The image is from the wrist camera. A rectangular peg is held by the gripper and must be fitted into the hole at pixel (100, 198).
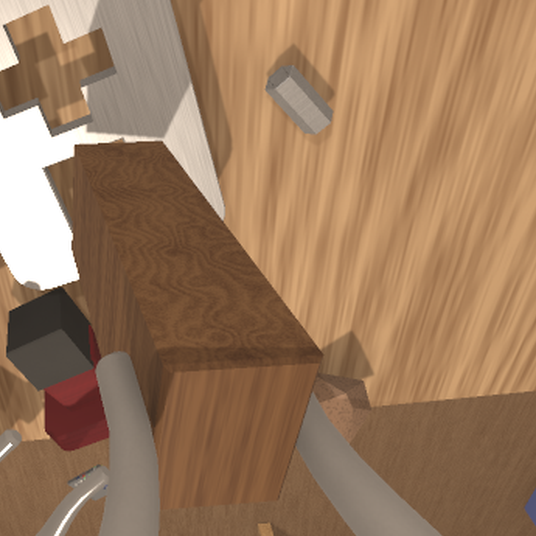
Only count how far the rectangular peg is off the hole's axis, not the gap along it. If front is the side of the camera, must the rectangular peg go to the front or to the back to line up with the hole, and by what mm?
To the back, 19.3 mm.
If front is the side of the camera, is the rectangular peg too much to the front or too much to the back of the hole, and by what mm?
Too much to the front, 19.3 mm.
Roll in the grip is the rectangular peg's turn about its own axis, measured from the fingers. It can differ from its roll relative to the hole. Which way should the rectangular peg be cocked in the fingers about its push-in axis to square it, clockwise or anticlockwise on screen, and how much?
clockwise, 8°
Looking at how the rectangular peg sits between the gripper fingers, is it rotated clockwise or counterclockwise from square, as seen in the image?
Counterclockwise
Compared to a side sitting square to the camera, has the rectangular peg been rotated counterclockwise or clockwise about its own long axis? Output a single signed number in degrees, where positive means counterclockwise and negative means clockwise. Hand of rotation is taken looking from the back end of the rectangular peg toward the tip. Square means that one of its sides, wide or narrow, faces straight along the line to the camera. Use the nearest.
-26
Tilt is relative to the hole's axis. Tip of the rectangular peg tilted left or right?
Left
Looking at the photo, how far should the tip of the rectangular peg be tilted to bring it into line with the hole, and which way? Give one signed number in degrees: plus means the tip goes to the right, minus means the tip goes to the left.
7°
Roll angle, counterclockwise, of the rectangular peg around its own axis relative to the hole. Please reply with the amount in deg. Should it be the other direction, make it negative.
-23
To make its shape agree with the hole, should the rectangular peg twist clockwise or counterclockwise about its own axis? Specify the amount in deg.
Counterclockwise, 23°
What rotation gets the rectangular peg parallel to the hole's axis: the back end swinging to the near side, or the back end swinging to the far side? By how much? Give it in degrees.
Far side, 6°
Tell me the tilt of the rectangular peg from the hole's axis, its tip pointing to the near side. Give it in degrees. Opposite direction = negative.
-6
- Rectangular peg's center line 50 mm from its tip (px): [148, 270]
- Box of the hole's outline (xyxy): [44, 139, 153, 249]
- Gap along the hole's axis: 32.1 mm
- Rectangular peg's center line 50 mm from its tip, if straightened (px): [128, 288]
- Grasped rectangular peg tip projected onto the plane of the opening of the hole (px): [107, 153]
